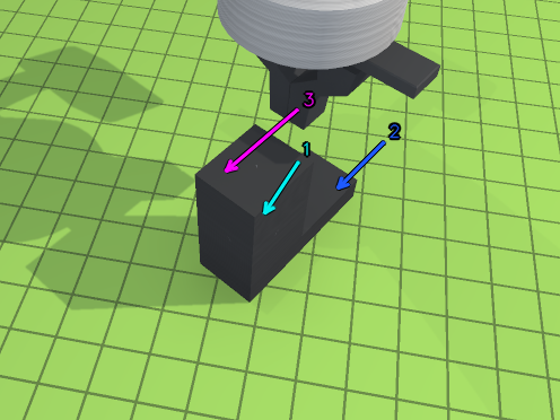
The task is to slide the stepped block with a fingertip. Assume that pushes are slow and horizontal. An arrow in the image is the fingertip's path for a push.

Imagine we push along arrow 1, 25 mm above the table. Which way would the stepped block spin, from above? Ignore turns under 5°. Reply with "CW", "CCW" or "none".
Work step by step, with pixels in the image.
The push goes from (298, 162) to (264, 212).
In the image, it goes mostly down.
The center of mass is at (263, 212).
The push's line passes through the center of mass.
Pushing down, through the center of mass, slides it with almost no turn.
Answer: none
